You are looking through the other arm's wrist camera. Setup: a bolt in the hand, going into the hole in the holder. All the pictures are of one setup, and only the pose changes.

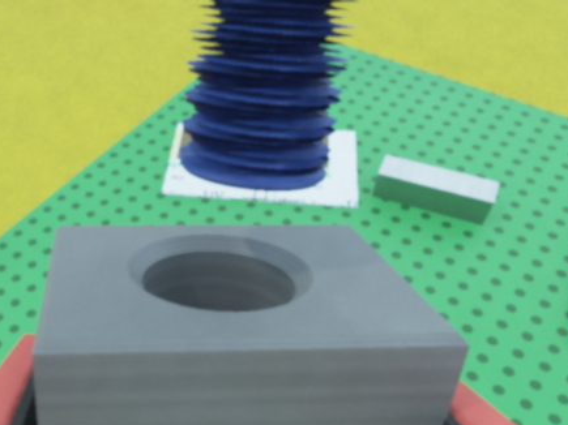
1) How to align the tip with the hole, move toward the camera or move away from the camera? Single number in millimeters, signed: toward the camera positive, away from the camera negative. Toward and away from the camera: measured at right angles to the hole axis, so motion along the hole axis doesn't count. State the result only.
+5
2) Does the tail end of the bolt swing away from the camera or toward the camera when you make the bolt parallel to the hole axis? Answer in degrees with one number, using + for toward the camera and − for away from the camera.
+1
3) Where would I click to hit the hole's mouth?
(219, 267)

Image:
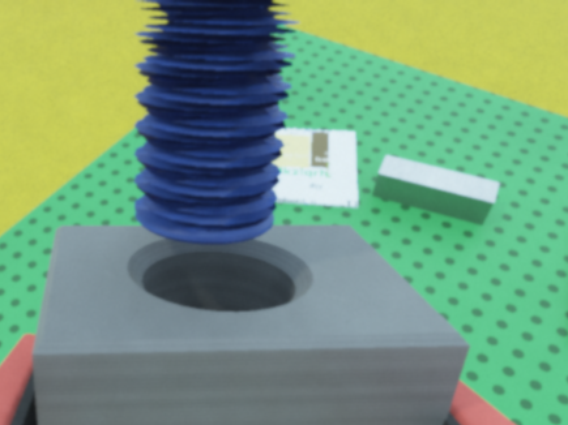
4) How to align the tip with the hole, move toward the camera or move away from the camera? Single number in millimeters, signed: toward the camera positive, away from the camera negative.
+5
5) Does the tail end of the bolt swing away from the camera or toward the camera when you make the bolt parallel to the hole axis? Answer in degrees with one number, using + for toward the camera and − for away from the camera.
0
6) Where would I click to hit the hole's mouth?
(219, 267)

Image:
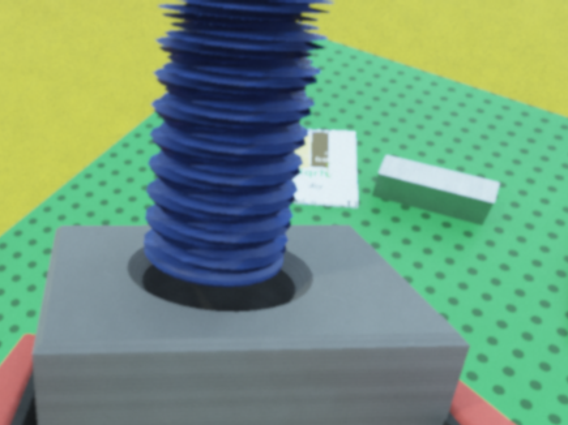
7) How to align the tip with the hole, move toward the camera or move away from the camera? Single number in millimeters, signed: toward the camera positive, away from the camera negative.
+2
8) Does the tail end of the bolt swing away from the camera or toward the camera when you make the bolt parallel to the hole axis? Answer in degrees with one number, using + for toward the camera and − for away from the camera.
-1
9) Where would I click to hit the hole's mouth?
(219, 267)

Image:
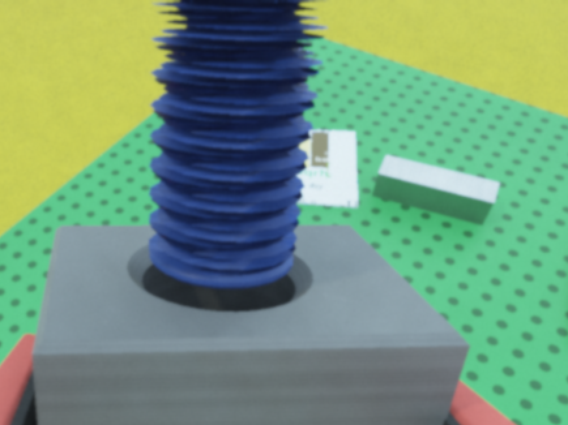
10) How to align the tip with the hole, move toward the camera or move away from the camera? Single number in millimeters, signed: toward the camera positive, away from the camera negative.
0
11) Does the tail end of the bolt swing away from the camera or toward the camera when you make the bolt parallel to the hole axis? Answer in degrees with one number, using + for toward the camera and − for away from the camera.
0
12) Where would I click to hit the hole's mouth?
(219, 267)

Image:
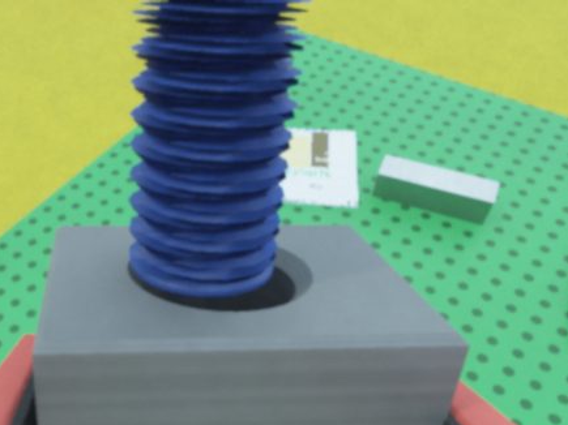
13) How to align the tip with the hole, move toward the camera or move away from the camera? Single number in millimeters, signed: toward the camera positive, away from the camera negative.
-1
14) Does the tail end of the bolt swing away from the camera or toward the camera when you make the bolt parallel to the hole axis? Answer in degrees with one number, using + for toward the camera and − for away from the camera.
-1
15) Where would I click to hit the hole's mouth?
(219, 267)

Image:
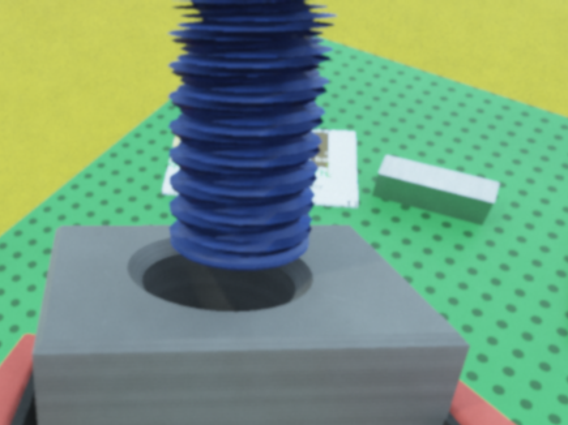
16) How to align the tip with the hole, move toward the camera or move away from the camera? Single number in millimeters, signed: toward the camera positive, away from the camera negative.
+4
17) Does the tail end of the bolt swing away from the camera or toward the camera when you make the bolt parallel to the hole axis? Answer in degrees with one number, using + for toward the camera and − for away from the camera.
-1
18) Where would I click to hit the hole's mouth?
(219, 267)

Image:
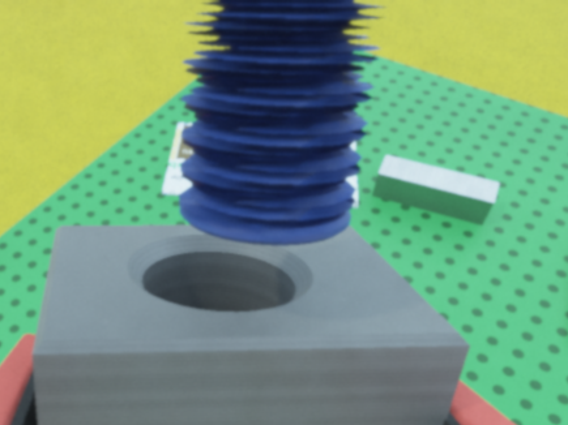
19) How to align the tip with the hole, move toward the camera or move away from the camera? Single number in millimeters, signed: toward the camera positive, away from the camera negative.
-9
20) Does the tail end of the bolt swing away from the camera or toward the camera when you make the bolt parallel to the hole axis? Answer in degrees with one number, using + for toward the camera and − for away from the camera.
+1
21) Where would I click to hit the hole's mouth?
(219, 267)

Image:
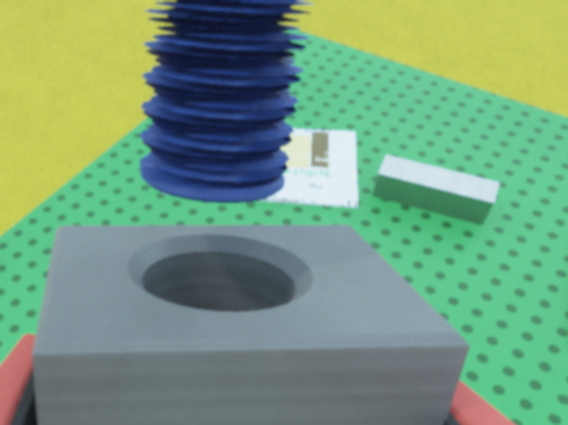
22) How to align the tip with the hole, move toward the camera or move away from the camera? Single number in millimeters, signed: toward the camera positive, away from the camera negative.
+4
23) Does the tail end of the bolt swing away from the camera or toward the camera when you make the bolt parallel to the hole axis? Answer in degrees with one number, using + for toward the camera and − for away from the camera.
-1
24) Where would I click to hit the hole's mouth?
(219, 267)
